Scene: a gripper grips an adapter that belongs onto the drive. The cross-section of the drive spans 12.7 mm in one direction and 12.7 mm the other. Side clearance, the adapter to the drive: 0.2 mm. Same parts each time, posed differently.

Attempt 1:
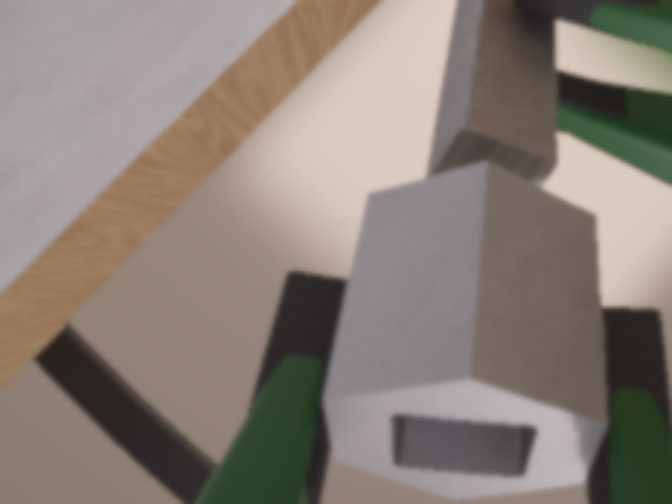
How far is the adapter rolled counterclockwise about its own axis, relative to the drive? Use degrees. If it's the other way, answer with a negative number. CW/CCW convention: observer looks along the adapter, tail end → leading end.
21
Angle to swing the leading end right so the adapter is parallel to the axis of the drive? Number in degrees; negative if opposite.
1
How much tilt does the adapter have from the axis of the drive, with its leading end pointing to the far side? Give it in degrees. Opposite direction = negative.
0
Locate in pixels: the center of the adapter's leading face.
(478, 243)
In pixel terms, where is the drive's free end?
(489, 178)
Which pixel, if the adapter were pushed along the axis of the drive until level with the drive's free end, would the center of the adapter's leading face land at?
(483, 185)

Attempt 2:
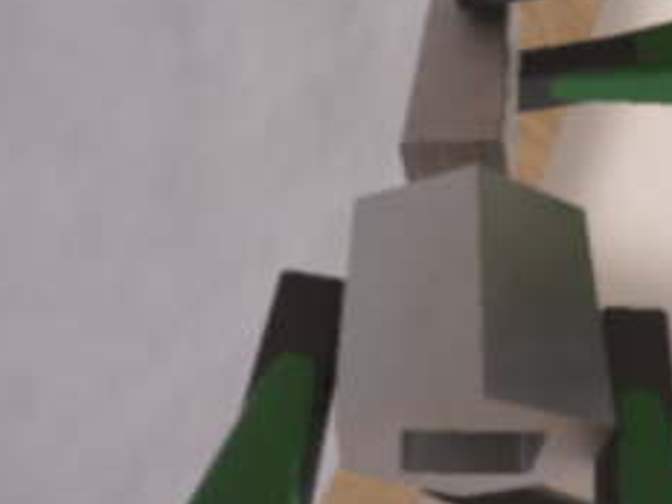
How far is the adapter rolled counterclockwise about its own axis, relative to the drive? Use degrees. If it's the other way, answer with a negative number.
-12
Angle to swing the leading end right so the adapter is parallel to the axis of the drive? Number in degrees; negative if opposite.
5
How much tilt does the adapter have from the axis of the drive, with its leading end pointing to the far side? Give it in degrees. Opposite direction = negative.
-5
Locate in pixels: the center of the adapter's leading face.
(466, 240)
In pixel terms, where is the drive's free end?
(456, 178)
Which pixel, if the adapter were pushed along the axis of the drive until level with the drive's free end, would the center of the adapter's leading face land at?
(472, 177)

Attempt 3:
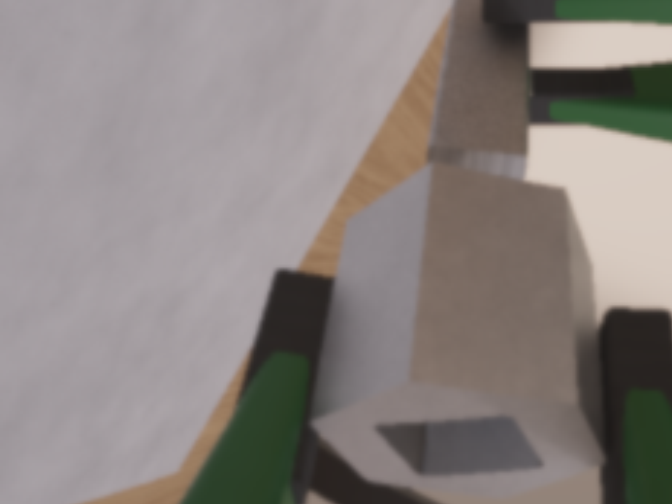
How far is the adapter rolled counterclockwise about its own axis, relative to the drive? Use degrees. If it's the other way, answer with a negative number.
21
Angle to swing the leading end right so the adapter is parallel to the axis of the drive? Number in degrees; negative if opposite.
2
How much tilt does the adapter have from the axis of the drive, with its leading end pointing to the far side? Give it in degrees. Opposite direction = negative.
-2
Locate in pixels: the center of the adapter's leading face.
(472, 243)
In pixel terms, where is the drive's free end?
(474, 185)
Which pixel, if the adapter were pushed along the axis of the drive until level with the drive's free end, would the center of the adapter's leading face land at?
(479, 163)
